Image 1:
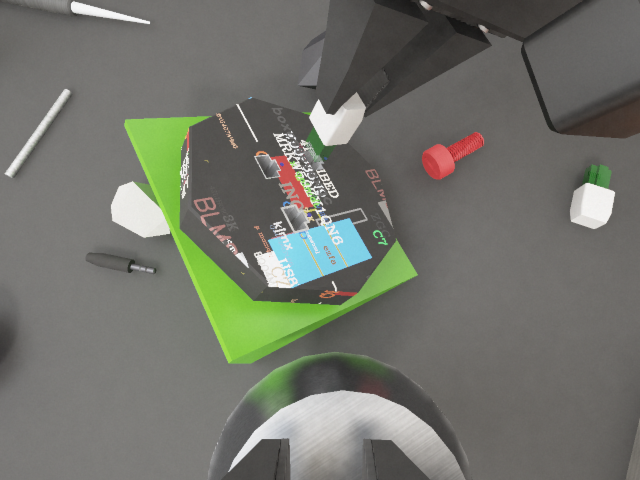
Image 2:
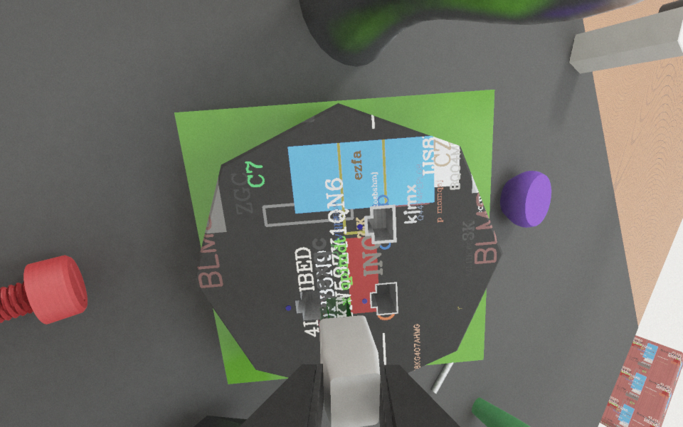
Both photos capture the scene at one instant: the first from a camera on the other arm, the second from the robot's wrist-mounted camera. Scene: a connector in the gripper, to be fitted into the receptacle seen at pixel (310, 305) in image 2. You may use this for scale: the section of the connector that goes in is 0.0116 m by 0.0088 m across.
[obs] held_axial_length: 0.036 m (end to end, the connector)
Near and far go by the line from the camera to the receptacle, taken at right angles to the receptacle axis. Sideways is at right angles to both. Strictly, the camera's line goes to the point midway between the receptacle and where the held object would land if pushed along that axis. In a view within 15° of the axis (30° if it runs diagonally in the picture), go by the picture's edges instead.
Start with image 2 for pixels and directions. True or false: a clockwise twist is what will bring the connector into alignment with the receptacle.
False
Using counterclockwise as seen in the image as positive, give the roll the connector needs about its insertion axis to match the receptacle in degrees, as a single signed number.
3.9
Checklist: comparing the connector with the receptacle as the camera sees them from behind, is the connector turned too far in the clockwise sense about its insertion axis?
Yes
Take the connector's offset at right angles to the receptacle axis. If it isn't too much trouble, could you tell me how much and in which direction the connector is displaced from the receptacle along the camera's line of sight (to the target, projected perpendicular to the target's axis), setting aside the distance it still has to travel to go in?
5.7 mm toward the camera
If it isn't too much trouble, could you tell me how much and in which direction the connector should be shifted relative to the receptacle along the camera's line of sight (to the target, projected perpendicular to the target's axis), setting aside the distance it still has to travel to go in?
5.7 mm away from the camera
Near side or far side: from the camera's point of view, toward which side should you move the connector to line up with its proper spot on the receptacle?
Far side
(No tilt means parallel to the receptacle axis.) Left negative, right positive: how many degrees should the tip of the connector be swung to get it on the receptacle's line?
5.9°
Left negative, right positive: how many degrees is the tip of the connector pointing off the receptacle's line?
-5.9°
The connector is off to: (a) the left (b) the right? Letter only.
b
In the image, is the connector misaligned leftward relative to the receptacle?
No
